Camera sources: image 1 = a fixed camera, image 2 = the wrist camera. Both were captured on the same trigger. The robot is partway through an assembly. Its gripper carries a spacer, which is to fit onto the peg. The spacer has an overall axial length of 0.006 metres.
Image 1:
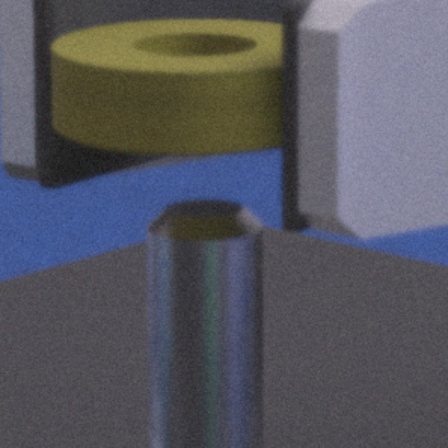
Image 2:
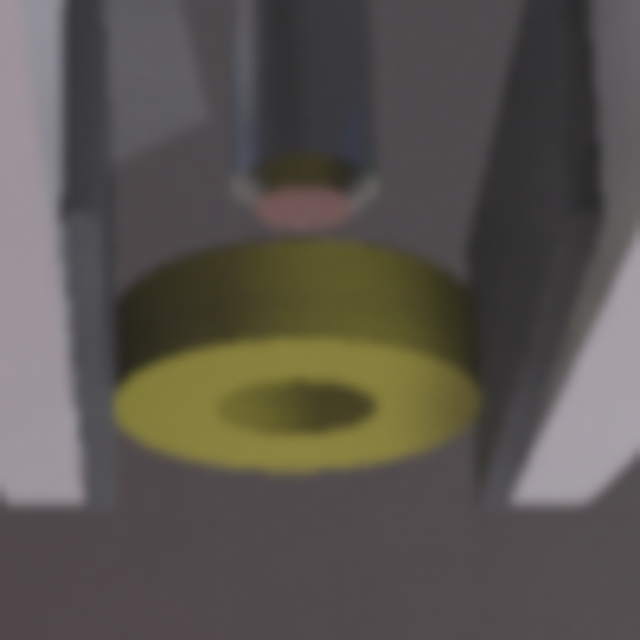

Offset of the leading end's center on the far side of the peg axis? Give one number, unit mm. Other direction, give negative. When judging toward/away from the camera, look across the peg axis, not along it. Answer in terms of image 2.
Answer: 0.2

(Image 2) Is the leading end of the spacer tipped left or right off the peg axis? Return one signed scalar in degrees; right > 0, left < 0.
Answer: 0

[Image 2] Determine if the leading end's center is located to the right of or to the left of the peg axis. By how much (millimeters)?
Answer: left, 0.7 mm

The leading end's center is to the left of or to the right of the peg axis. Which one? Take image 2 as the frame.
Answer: left
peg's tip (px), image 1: (204, 208)
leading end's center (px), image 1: (195, 125)
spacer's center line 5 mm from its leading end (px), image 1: (195, 60)
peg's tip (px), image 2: (304, 208)
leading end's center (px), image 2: (295, 309)
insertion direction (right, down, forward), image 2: [0.00, -0.93, 0.38]
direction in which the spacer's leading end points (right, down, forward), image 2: [0.00, -0.93, 0.38]
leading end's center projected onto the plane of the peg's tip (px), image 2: (293, 210)
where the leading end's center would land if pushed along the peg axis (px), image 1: (195, 207)

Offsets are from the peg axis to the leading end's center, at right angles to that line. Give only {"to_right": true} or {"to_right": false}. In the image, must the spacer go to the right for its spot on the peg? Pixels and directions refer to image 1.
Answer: {"to_right": true}

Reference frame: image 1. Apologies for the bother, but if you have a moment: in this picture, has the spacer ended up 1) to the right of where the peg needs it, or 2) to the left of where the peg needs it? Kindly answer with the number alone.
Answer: 2

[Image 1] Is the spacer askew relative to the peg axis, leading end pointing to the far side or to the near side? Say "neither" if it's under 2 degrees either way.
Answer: neither
